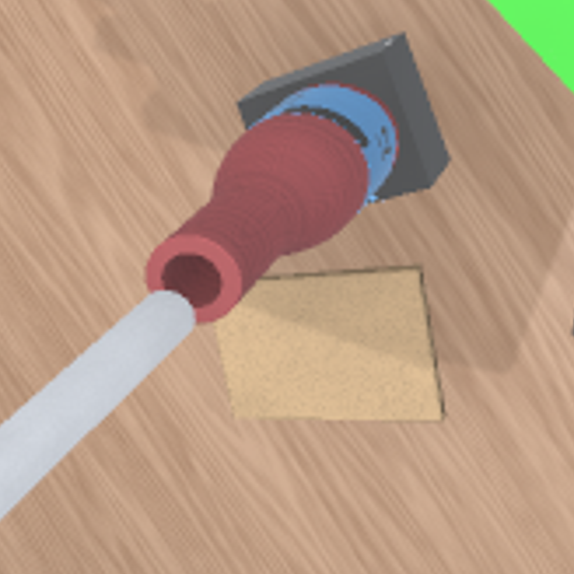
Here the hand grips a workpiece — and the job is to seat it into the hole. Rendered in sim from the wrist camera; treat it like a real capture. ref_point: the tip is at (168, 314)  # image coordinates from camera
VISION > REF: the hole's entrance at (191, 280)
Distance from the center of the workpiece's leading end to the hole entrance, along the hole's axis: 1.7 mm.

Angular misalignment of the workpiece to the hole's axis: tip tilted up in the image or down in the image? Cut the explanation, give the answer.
up
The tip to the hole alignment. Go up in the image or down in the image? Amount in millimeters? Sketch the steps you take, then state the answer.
Tip at (168, 314), hole at (191, 280)
Gap along the axis ≈ 1.7 mm
Pushed straight in, it lands at (171, 311)
Its miss has a component of 35.4 px down in the image
Scale that way ≈ 4.56 px/mm
Offset = 35.4 / 4.56 = 7.8 mm
So: up, 7.8 mm
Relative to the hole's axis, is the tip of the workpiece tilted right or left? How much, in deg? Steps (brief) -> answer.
Tip at (168, 314)
50 mm back along its center line: (42, 431)
If it were straight, that would be at (57, 426)
The difference has a component of 14.6 px left
At about 5.9 px/mm, that's 14.6 / 5.9 = 2.5 mm
Its rear end leans asin(2.5 / 50) = 3° that way, so its tip points right
So: right, 3°
